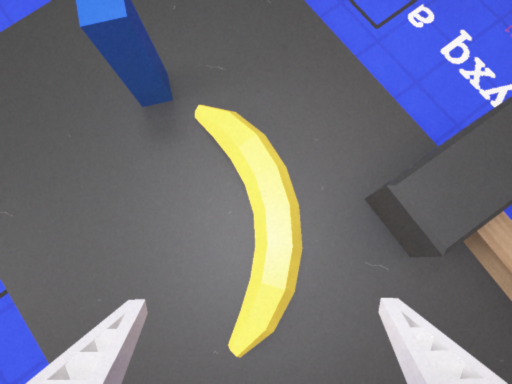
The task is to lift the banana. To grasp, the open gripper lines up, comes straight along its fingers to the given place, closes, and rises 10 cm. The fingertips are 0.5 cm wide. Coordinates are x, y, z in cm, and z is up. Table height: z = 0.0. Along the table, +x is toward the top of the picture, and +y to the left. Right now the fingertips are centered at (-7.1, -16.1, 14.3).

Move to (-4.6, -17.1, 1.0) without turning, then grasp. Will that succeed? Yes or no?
Yes
